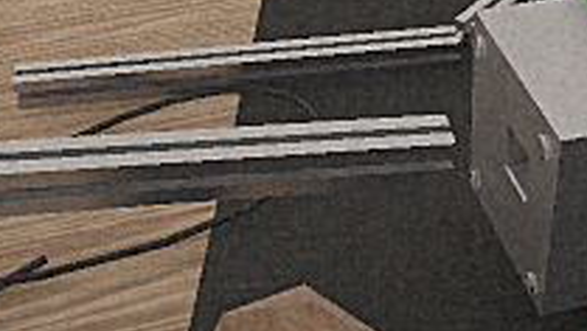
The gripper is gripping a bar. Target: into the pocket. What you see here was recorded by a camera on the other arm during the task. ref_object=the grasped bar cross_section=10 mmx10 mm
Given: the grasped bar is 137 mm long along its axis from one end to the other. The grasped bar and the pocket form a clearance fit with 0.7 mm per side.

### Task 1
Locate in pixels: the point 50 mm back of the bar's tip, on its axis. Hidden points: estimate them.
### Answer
x=197, y=165

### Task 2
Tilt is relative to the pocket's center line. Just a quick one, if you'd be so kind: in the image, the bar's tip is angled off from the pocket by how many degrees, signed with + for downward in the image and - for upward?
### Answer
+7°

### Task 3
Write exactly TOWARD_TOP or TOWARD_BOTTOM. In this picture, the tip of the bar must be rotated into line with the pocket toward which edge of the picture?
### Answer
TOWARD_TOP

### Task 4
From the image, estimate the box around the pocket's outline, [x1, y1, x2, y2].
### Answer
[505, 126, 528, 199]

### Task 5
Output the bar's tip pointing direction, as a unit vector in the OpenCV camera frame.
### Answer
[0.97, -0.09, 0.23]

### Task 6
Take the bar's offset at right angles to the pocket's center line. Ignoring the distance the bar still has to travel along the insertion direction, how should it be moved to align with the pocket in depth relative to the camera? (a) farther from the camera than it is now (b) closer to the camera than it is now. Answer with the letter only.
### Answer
a

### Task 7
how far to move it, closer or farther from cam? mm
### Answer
farther, 4 mm

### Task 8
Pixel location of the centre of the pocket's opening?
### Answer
x=516, y=163

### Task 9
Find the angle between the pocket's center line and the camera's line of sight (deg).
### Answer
72°

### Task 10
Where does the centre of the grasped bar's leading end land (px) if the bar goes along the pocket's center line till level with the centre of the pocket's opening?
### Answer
x=517, y=134

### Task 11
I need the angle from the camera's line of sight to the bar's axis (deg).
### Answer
78°

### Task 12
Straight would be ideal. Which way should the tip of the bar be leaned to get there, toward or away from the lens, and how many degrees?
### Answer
Away from the lens, 2°

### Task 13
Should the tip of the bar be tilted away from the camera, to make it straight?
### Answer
Yes

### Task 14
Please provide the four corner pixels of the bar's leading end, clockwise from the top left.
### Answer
x=445, y=114, x=456, y=143, x=452, y=182, x=441, y=153

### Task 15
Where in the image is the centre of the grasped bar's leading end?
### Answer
x=448, y=148

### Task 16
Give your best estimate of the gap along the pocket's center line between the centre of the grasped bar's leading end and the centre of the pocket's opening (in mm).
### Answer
15 mm
